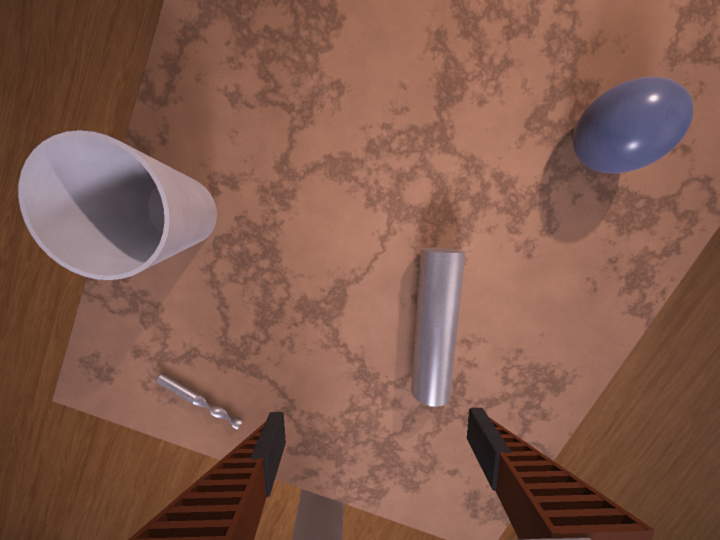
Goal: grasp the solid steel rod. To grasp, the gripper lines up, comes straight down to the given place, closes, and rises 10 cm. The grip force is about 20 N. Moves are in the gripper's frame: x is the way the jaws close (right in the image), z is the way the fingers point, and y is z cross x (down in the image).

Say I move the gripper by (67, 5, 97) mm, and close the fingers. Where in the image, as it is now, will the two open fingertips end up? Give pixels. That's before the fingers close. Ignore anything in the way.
(392, 343) and (498, 342)

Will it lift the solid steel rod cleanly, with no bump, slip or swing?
No

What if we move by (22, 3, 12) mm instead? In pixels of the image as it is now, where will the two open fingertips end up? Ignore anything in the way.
(330, 415) and (496, 411)

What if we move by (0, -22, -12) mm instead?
(274, 406) and (482, 401)

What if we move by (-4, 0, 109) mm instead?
(310, 334) and (413, 332)
